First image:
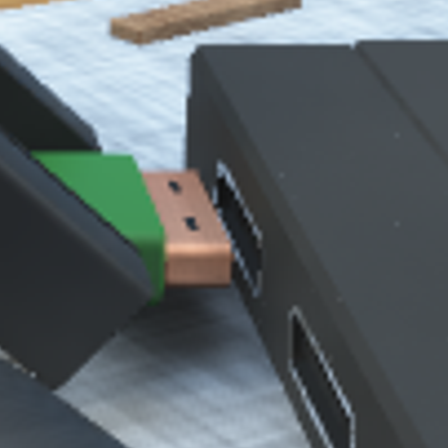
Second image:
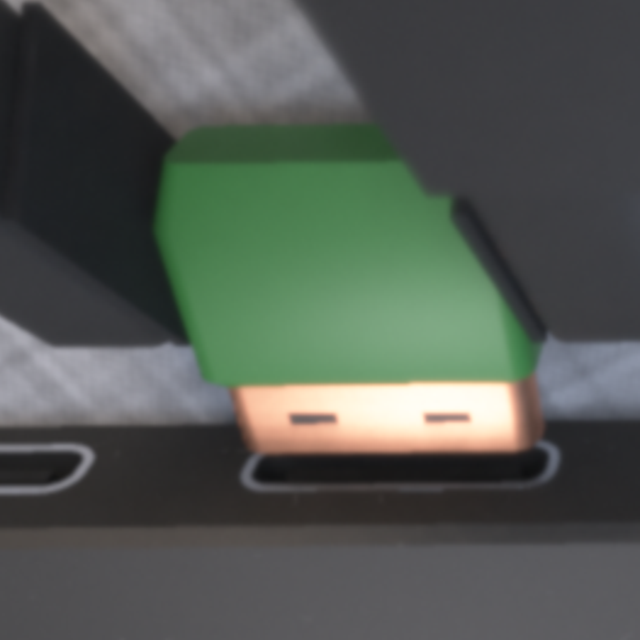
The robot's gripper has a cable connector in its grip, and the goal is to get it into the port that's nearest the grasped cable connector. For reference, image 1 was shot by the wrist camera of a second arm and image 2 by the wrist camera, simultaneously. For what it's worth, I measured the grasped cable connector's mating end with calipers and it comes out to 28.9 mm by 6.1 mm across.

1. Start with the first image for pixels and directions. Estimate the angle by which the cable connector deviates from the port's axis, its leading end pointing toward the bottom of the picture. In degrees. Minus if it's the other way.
+1.0
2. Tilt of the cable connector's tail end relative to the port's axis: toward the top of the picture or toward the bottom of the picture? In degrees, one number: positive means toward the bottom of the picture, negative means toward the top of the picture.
-1.0
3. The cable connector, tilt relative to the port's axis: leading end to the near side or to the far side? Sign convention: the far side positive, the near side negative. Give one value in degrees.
+0.4
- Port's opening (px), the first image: (238, 226)
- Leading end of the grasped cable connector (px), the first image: (212, 227)
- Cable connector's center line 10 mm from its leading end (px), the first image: (136, 226)
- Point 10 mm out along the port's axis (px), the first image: (162, 227)
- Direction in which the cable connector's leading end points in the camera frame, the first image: [0.99, 0.01, 0.11]
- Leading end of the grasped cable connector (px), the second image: (396, 435)
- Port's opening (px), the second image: (401, 465)
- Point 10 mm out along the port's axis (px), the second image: (381, 377)
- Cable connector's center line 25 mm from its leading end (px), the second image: (339, 196)
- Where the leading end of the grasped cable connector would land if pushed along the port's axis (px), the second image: (403, 464)
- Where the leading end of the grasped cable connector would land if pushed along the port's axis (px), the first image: (238, 226)
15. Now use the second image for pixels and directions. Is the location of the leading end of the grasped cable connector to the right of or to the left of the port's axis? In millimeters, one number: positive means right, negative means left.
0
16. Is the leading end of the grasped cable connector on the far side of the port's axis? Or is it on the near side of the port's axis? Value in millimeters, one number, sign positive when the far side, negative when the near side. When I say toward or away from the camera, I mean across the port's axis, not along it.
0
